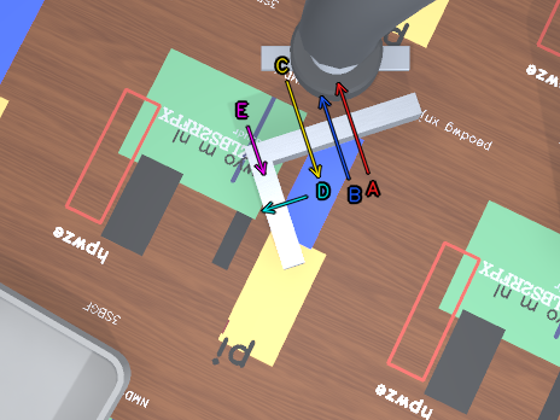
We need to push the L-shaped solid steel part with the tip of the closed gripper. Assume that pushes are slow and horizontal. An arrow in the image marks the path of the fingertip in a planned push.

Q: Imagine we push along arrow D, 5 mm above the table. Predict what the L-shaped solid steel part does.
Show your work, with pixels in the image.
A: The push goes from (306, 196) to (263, 210).
In the image, it goes mostly left.
The center of mass is at (312, 163).
The push's line passes below the center of mass.
Pushing left, below the center of mass, turns it clockwise.
Answer: It slides, and turns clockwise by about 10° (seen from above).
